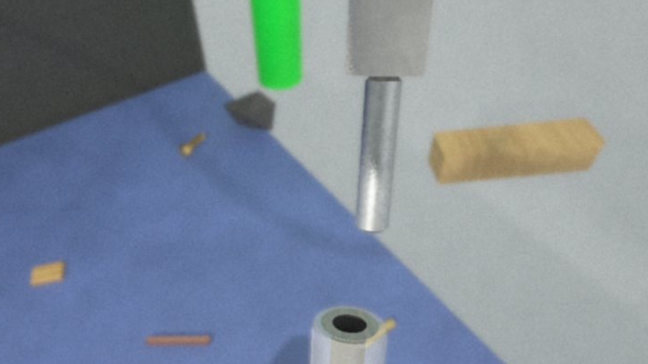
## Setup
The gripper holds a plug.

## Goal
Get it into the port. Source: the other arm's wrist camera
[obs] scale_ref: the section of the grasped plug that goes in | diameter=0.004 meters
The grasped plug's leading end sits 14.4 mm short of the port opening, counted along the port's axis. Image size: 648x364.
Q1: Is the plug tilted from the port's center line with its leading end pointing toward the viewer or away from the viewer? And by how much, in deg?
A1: 0°
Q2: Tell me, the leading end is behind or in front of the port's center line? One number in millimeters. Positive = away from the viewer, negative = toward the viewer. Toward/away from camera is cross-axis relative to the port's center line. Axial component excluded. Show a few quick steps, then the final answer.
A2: Leading end at [371, 229], port at [349, 323]
Gap along the axis ≈ 14.4 mm
Pushed straight in, it lands at [362, 331]
Its miss has a component of 6.1 px toward the viewer
Scale that way ≈ 4.19 px/mm
Offset = 6.1 / 4.19 = 1.5 mm
Final answer: -1.5
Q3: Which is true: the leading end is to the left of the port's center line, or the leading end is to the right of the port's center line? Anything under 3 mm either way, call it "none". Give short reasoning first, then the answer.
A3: Leading end at [371, 229], port at [349, 323]
Gap along the axis ≈ 14.4 mm
Pushed straight in, it lands at [362, 331]
Its miss has a component of 13.8 px to the right
Scale that way ≈ 7.66 px/mm
Offset = 13.8 / 7.66 = 1.8 mm
Final answer: none
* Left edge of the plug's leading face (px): [359, 228]
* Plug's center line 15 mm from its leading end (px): [381, 103]
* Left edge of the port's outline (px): [332, 321]
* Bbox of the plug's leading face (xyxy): [359, 225, 383, 233]
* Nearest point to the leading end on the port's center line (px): [356, 224]
